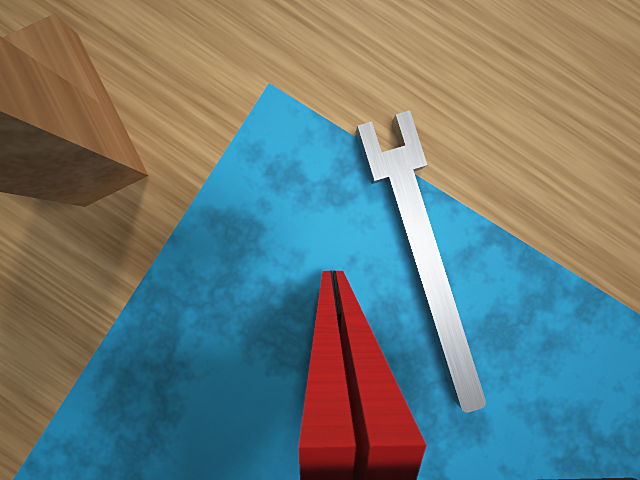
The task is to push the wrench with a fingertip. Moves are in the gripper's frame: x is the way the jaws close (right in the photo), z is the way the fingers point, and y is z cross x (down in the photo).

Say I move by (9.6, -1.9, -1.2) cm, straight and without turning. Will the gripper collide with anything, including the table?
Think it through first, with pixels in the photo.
Path of the gripper's tip: (332, 280) to (529, 259)
Height above the table: 0.4 cm to 2.4 cm
Nothing is in the way.
Answer: No.

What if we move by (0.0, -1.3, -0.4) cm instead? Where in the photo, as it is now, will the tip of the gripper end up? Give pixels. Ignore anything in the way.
(333, 264)

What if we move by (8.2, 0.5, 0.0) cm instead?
(475, 286)
